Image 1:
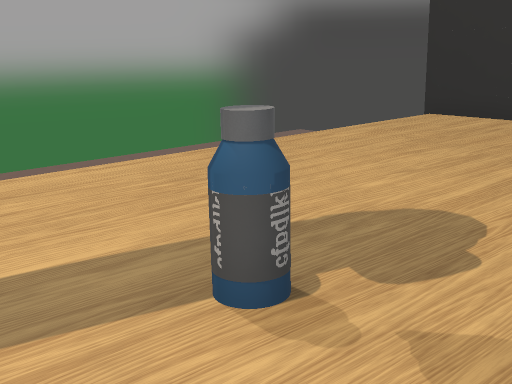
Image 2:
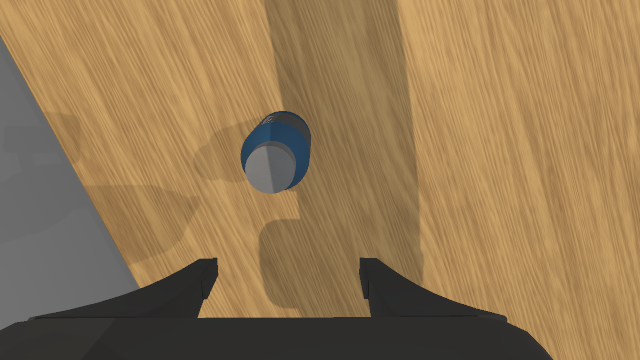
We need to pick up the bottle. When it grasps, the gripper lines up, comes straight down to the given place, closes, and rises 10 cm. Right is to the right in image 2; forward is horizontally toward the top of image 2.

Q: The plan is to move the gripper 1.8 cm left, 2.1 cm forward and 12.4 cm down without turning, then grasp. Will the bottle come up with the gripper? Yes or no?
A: No

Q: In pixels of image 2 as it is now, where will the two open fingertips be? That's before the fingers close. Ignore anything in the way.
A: [231, 142] and [311, 142]

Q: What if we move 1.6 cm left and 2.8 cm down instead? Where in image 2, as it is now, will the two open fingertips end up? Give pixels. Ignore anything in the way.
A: [194, 234] and [313, 234]

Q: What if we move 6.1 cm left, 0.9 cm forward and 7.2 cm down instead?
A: [126, 183] and [224, 183]

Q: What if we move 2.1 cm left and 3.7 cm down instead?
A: [189, 226] and [303, 226]

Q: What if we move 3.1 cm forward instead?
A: [212, 179] and [361, 179]

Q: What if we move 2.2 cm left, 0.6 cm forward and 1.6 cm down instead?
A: [167, 232] and [297, 232]

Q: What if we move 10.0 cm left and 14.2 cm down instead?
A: [113, 168] and [187, 168]

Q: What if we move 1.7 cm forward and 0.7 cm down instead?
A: [219, 212] and [358, 211]
